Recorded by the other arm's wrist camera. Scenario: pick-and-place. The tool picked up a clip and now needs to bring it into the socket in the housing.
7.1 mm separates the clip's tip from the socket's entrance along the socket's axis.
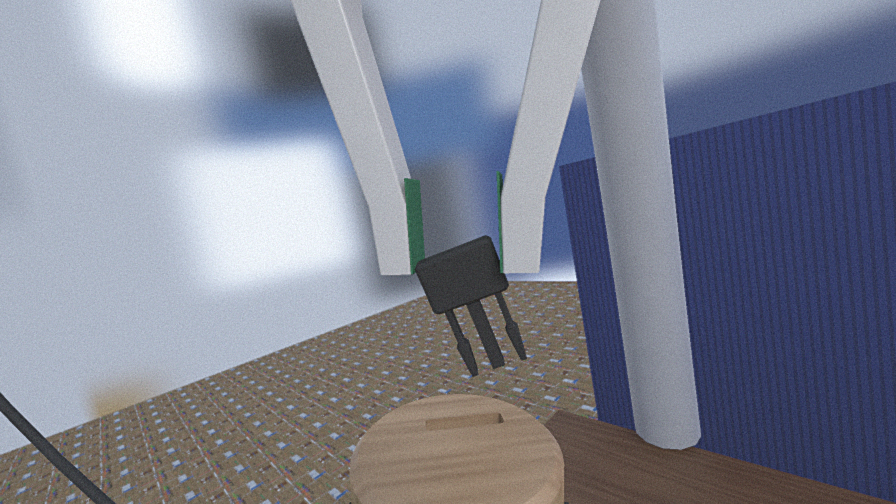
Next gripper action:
Tilt the clip's rear end 20° right and 8° away from the camera, pivoting on its tip. Turn it 12° counterclockwise, as seen from its rear end. Move the clip 10.0 mm left and 19.3 mm towards the camera. Then slide it straight in.
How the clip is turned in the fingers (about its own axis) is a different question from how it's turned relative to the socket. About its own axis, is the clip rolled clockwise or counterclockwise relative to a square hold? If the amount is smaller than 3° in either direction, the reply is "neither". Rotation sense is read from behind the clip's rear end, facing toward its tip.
counterclockwise
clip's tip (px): (498, 364)
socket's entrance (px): (464, 421)
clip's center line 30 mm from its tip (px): (462, 277)
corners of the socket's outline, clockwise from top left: (425, 420), (499, 412), (505, 422), (426, 431)
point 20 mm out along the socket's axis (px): (462, 347)
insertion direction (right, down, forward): [0.03, 0.99, 0.11]
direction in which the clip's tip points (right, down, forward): [0.38, 0.91, 0.19]
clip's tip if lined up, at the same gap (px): (463, 395)
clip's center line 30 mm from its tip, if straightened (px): (497, 268)
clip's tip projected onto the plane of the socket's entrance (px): (499, 386)
